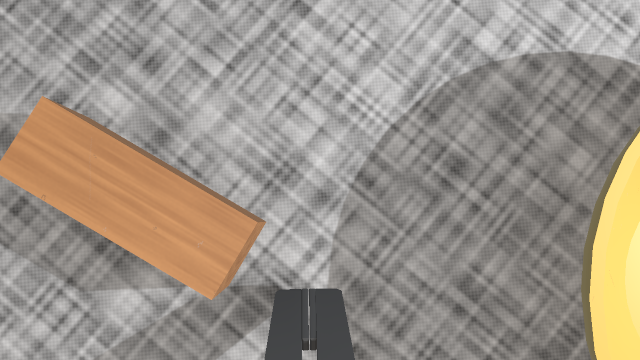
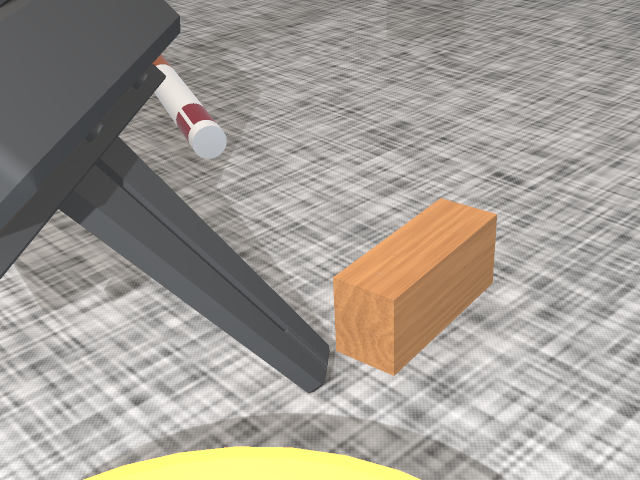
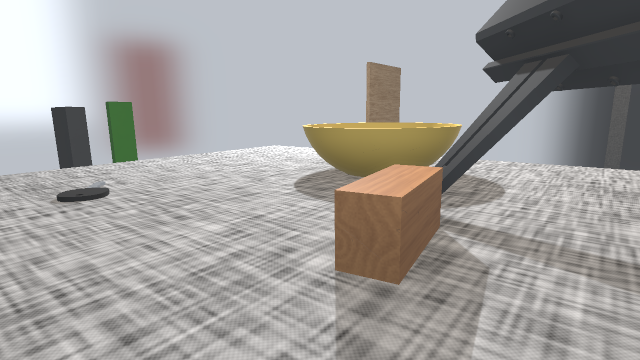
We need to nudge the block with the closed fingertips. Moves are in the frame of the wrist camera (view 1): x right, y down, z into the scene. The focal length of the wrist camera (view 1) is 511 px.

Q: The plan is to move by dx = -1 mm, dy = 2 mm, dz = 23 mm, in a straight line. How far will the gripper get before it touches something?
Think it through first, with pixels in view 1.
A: Path of the gripper's tip: (308, 293) to (308, 283)
Height above the table: 10 mm to -12 mm
After 10 mm, a finger hits the table at (303, 293).
Answer: About 10 mm

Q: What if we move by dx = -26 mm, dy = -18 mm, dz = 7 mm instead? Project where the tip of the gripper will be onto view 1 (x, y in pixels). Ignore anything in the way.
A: (215, 225)

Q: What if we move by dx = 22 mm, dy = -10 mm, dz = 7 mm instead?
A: (386, 251)

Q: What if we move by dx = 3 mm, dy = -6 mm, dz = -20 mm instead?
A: (319, 287)
